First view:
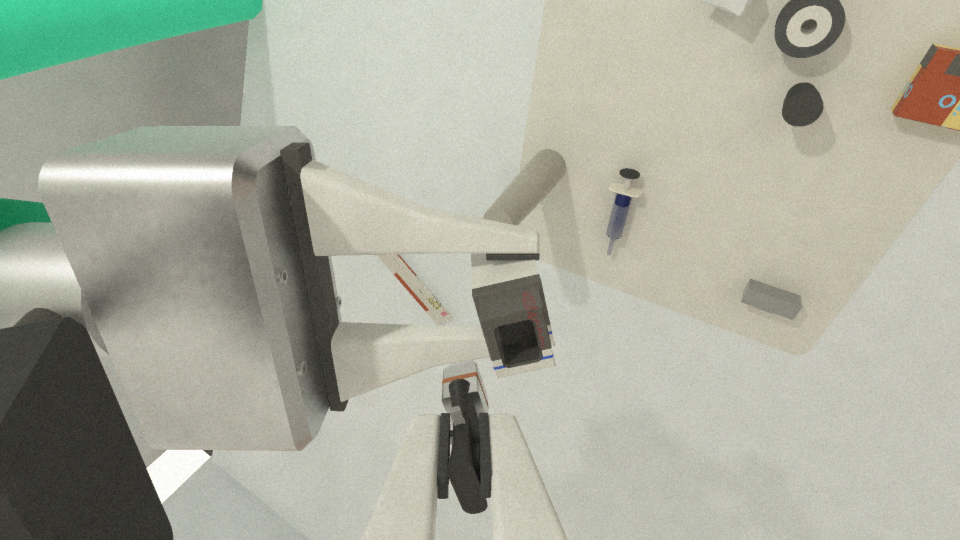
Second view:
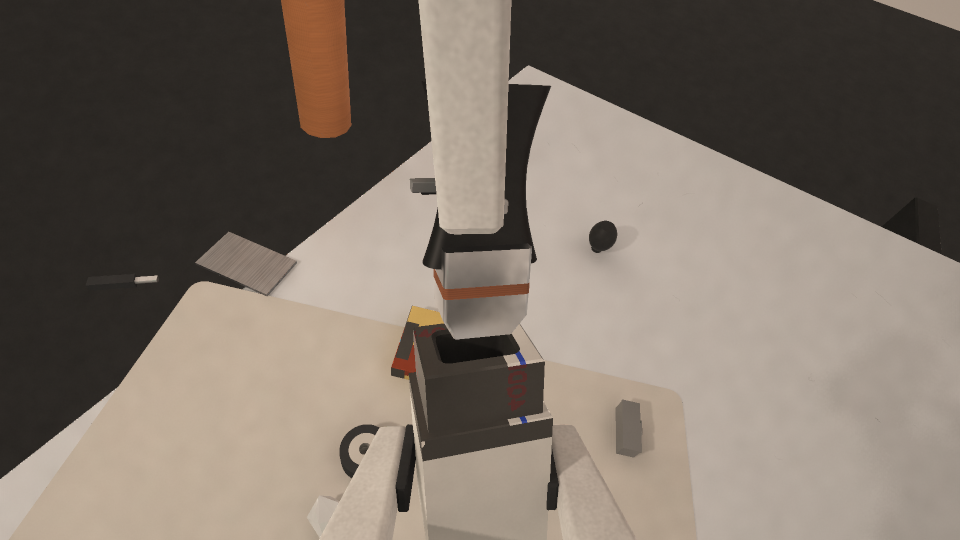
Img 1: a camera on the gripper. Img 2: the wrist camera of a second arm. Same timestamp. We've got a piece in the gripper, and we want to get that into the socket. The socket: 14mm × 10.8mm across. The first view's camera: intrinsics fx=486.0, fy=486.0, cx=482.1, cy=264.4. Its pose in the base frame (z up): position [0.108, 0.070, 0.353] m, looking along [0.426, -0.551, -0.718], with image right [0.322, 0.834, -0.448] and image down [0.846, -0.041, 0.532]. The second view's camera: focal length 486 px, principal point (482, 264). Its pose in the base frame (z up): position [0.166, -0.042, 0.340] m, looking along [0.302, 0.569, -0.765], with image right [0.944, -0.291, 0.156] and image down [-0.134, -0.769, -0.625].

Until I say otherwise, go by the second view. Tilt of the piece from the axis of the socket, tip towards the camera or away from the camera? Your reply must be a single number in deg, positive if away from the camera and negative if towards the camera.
-1
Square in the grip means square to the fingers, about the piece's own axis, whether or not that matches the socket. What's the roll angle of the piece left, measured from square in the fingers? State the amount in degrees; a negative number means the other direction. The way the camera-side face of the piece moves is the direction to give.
-15
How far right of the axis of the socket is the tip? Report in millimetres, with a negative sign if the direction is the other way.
0.7
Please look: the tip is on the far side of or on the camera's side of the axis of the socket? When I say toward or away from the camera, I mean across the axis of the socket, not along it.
camera's side
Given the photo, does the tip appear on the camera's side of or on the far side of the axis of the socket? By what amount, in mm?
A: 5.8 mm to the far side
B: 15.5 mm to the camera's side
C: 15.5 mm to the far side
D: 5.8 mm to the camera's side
B
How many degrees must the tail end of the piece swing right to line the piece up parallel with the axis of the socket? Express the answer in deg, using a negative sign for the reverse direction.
-3
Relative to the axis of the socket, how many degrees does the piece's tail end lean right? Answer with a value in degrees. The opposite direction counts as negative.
3
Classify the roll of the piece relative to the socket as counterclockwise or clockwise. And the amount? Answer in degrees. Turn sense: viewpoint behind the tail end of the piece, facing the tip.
1° counterclockwise
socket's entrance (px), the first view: (518, 344)
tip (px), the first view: (465, 374)
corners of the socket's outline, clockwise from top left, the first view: (495, 328), (532, 320), (541, 359), (505, 367)
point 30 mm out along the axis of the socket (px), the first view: (531, 419)
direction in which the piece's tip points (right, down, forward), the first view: [-0.04, -0.48, 0.87]
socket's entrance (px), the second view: (474, 341)
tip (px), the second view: (478, 326)
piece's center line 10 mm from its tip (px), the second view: (480, 264)
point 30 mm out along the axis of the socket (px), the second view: (471, 186)
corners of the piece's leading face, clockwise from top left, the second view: (445, 319), (499, 314), (512, 334), (454, 339)
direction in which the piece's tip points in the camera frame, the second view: [-0.04, 0.93, 0.36]
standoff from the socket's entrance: 12.0 mm
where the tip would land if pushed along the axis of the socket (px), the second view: (479, 391)
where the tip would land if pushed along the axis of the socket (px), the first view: (465, 347)
